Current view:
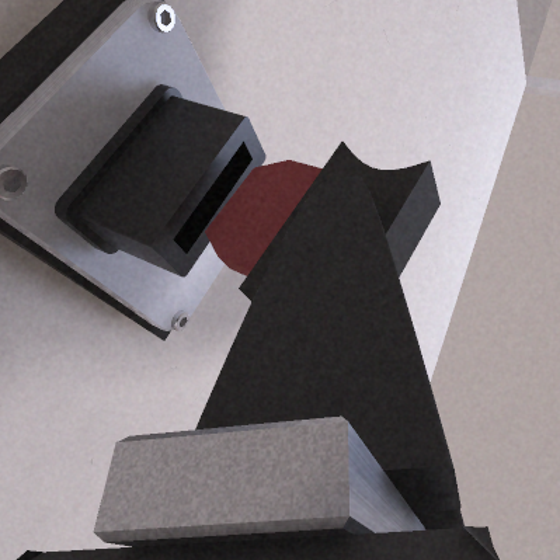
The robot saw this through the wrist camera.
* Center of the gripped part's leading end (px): [233, 203]
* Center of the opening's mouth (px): [215, 196]
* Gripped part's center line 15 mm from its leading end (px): [282, 220]
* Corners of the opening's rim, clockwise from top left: [243, 141], [252, 159], [186, 254], [172, 239]
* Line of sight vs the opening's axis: 54 degrees
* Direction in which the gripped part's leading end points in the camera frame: [-0.82, -0.29, 0.48]
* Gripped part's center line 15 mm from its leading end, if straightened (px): [288, 223]
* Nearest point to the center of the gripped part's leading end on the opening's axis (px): [234, 202]
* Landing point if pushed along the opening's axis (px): [215, 196]
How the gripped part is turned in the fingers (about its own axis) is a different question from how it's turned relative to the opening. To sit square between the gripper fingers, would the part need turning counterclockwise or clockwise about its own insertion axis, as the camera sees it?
Clockwise
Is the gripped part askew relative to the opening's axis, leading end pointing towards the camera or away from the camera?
Away
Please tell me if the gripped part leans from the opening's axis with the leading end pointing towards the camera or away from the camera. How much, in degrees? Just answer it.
Away, 10 degrees
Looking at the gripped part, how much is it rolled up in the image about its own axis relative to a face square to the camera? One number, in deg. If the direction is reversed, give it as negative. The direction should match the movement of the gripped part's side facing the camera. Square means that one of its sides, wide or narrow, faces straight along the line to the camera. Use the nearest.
+24
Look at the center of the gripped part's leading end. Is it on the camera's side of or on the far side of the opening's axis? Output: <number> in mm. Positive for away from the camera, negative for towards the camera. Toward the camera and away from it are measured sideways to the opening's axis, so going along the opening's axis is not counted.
-0.1
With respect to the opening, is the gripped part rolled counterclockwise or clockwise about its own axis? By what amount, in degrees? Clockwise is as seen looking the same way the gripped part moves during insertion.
0 degrees
